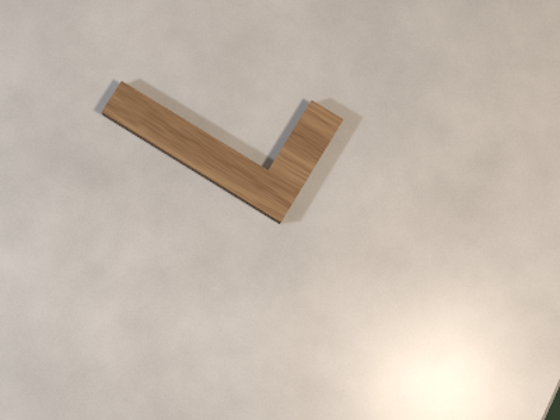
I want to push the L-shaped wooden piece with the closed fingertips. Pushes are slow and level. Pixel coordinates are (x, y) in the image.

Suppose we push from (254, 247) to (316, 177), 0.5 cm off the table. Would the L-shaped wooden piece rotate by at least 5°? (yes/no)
yes
